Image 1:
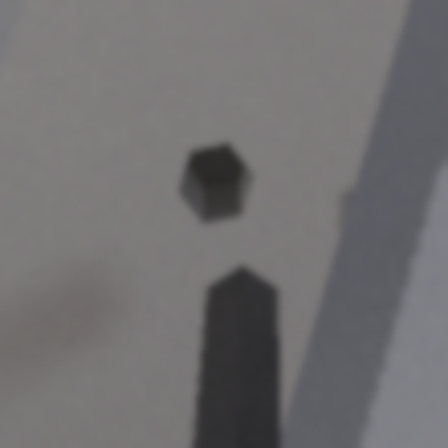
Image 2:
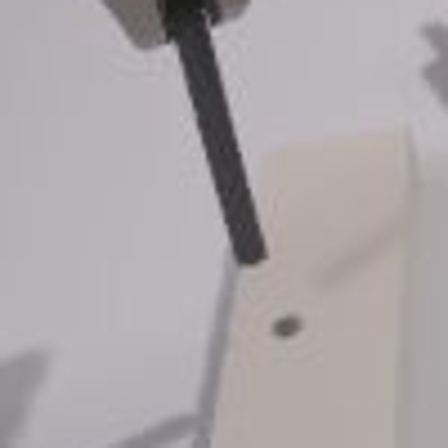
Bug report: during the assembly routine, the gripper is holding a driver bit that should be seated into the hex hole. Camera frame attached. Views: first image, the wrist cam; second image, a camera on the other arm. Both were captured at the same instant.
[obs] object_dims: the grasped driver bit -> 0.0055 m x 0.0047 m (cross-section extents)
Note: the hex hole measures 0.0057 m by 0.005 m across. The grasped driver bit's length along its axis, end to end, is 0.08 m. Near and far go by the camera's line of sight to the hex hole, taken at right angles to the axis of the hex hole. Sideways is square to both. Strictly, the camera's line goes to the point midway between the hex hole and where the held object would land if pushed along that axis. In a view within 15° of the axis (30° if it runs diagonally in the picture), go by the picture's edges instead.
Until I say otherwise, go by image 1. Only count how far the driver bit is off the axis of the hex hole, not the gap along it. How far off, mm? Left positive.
-2 mm
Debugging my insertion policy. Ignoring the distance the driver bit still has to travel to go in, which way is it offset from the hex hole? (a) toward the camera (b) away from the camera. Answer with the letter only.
b
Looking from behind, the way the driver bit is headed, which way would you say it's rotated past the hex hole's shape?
Counterclockwise.
